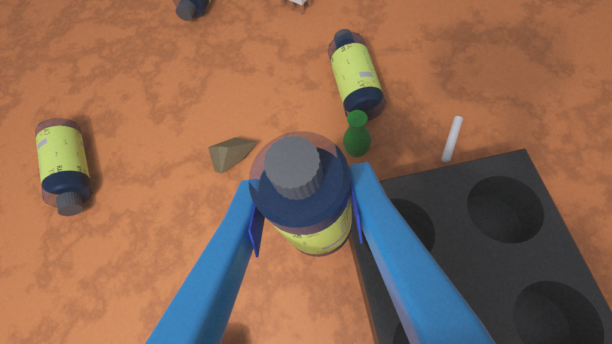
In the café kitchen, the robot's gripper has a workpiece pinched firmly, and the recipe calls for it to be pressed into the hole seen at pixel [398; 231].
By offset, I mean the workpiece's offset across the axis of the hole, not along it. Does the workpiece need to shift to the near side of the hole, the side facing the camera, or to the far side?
far
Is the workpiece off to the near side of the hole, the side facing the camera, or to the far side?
near
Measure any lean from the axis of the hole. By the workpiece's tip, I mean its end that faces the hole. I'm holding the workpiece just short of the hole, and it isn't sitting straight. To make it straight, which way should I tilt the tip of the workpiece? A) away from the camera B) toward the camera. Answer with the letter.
B
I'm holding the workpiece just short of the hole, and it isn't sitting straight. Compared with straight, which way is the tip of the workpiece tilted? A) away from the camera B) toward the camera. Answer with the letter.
A
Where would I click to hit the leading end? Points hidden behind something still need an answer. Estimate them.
x=318, y=223
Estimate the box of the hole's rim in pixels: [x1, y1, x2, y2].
[362, 198, 435, 267]
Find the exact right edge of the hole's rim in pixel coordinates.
x=435, y=234
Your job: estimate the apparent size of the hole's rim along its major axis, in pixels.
74 px
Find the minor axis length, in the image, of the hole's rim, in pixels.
68 px
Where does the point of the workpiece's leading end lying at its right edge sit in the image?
x=347, y=225
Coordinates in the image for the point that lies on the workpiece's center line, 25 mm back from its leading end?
x=313, y=211
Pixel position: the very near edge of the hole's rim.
x=397, y=267
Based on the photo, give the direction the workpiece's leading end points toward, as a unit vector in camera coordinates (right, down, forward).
[0.12, 0.34, 0.93]
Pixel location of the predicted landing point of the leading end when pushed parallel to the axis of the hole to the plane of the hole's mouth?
x=324, y=244
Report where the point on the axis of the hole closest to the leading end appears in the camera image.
x=406, y=207
